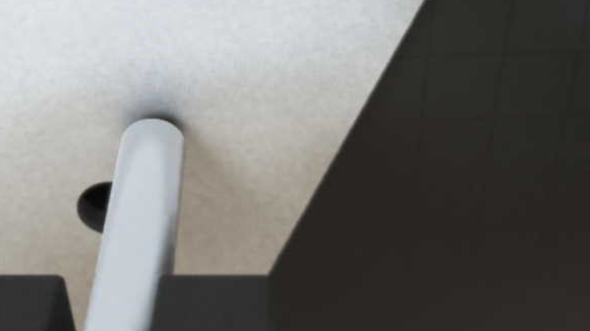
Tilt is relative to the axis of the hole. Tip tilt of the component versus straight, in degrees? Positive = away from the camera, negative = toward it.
+2°
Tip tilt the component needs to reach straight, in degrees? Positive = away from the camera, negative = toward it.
-2°
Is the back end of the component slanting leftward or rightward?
It slants leftward.
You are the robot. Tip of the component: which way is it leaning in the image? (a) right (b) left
a
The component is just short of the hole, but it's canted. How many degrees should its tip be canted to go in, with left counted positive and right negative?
+4°
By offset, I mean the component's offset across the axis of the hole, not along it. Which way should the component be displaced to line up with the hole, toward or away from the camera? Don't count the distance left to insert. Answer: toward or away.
away
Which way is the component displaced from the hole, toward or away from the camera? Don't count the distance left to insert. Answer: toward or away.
toward
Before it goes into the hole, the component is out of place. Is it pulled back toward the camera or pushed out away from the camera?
Pulled back
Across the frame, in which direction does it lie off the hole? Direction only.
right
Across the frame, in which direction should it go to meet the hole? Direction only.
left
